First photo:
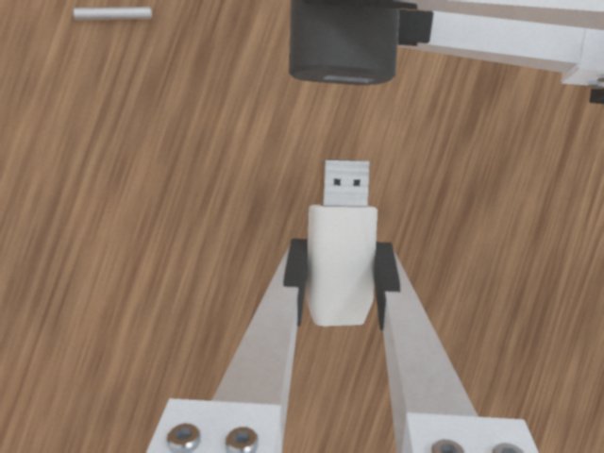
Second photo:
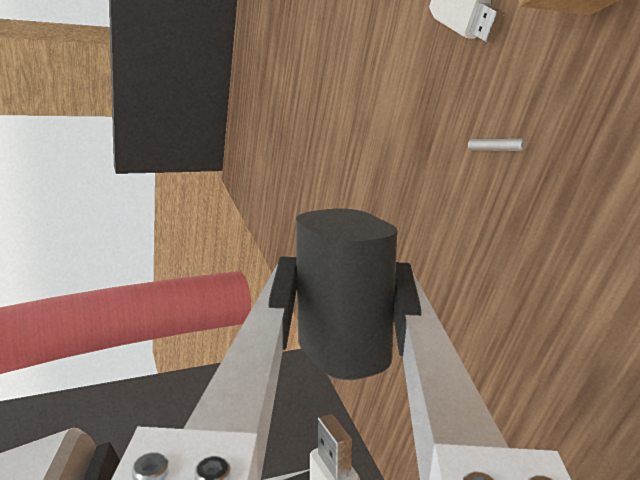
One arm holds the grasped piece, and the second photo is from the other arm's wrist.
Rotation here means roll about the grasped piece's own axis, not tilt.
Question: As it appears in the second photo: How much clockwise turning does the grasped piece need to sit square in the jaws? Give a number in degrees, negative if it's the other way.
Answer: 17
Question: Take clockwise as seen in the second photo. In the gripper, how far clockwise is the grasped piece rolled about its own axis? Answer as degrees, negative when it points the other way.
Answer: -17
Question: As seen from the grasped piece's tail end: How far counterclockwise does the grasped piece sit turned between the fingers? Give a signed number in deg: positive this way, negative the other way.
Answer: -17
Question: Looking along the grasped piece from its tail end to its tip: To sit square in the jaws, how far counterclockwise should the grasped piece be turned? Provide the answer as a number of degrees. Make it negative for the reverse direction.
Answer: 17
